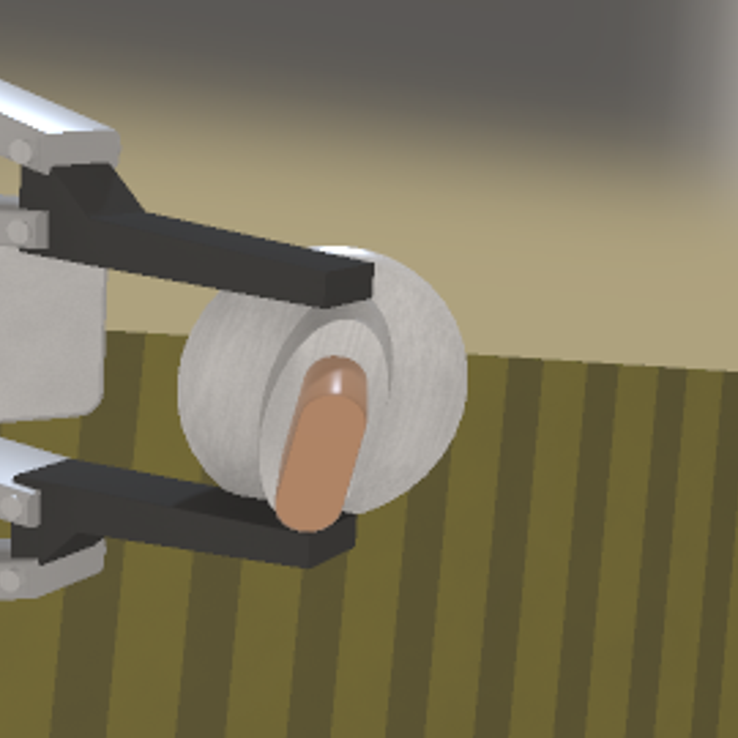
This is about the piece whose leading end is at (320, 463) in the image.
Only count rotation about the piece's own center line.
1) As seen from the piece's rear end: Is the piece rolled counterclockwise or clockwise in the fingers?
counterclockwise

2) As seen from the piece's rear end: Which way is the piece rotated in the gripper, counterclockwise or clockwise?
counterclockwise

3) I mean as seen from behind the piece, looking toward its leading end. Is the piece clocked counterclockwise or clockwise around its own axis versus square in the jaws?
counterclockwise
